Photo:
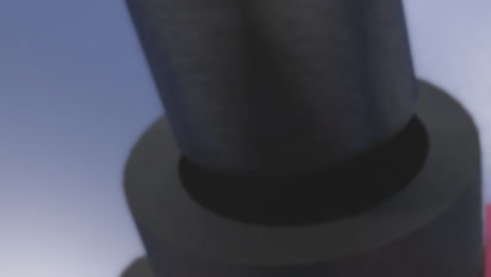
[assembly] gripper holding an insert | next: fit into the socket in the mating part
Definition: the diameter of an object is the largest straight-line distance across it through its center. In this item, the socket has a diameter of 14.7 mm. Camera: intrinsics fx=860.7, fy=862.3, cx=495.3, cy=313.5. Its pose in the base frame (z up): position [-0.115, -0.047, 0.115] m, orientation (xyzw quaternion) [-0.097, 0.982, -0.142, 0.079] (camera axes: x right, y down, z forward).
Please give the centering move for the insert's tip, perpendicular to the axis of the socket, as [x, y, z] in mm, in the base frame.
[0.0, 0.0, 0.0]
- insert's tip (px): (300, 120)
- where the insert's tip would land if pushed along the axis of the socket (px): (306, 149)
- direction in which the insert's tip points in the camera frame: [0.11, 0.79, 0.60]

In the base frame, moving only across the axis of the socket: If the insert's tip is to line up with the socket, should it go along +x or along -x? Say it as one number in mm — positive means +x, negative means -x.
0.0
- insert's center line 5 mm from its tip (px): (278, 35)
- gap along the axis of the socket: 2.0 mm

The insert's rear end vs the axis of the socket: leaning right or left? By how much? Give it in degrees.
4 deg left

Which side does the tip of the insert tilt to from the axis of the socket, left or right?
right

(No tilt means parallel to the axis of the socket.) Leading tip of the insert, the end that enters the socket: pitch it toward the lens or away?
Away

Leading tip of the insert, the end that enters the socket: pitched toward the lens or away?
Toward the lens
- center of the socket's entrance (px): (305, 149)
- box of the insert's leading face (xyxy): [185, 75, 414, 176]

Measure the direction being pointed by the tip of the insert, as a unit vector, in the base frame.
[-0.13, 0.56, -0.82]
